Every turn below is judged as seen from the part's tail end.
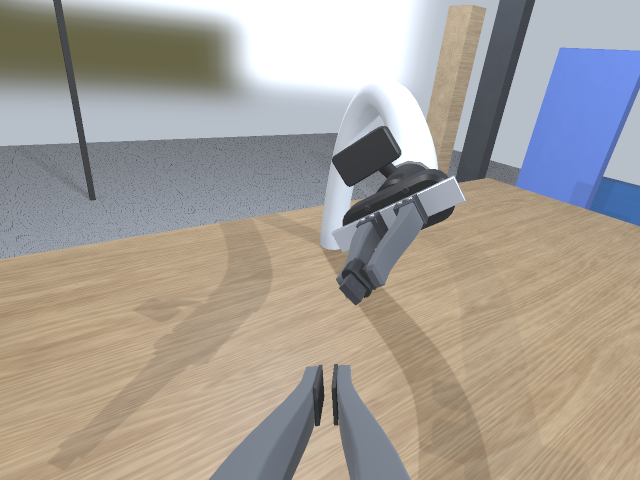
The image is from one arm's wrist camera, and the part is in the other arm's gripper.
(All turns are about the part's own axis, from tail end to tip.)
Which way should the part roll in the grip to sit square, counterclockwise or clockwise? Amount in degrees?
16° counterclockwise
